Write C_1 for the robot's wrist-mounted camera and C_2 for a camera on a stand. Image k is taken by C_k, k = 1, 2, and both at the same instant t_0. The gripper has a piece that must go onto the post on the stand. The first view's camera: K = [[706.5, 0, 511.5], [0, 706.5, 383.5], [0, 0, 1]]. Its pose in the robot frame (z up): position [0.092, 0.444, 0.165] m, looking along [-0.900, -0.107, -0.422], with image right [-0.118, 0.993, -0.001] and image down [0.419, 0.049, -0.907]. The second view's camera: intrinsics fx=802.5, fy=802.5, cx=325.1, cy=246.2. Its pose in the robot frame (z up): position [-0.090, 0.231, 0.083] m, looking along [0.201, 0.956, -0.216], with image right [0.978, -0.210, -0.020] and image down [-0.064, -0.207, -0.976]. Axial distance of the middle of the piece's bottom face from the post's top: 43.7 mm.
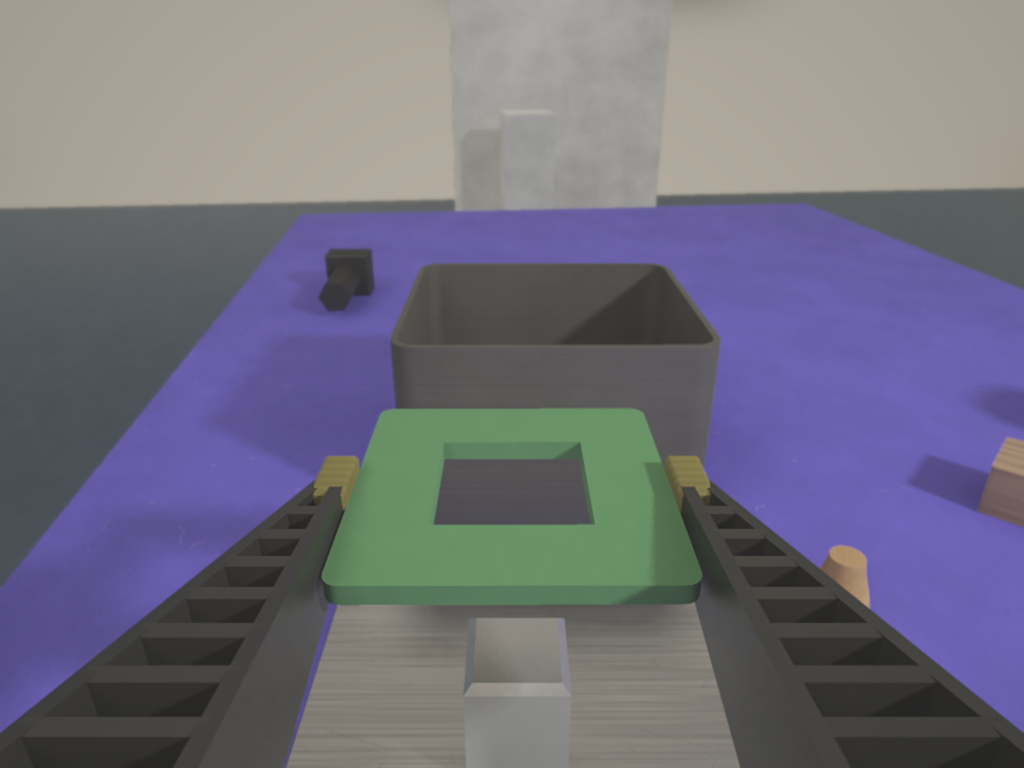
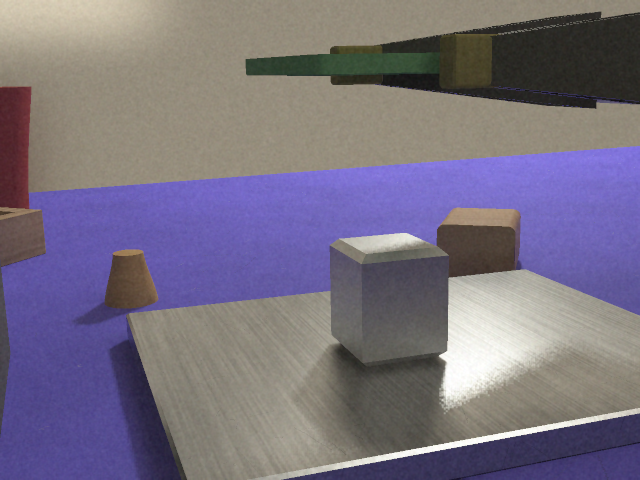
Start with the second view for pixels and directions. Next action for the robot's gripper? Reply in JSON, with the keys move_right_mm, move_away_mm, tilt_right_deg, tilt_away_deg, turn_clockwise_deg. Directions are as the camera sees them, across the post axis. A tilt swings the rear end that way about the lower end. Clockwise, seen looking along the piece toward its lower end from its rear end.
{"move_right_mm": -2.3, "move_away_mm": 0.3, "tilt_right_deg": 0, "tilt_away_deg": 0, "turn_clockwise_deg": 0}
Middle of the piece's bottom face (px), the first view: (512, 497)
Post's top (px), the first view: (517, 648)
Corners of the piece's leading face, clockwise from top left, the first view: (383, 424), (640, 424), (703, 605), (320, 606)
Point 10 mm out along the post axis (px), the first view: (517, 615)
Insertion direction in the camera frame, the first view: [0.00, 0.91, 0.42]
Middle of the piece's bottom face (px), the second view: (395, 73)
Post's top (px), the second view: (387, 242)
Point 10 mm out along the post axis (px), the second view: (387, 205)
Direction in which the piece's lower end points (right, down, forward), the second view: [0.02, 0.98, 0.22]
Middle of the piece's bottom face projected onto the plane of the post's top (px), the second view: (395, 242)
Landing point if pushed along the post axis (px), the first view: (512, 655)
